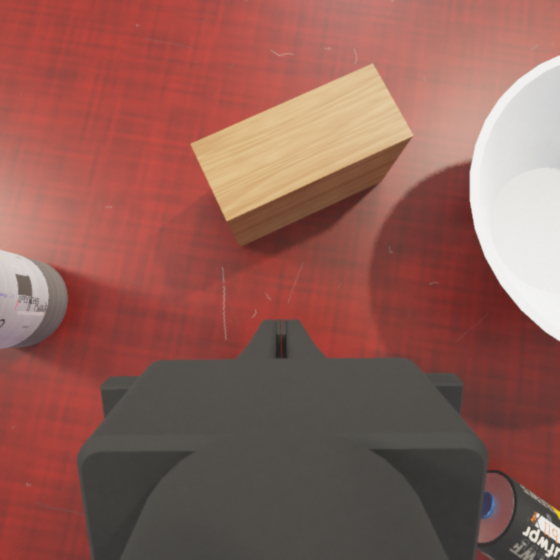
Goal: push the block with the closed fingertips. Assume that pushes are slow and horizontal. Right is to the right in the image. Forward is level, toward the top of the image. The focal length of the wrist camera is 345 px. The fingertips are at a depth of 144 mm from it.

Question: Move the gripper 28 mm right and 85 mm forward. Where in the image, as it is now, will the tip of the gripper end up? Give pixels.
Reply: [343, 142]

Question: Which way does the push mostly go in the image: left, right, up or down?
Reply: up

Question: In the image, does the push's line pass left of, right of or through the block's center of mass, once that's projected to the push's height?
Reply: Right of it

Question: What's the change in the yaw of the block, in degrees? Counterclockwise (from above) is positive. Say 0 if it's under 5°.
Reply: 24
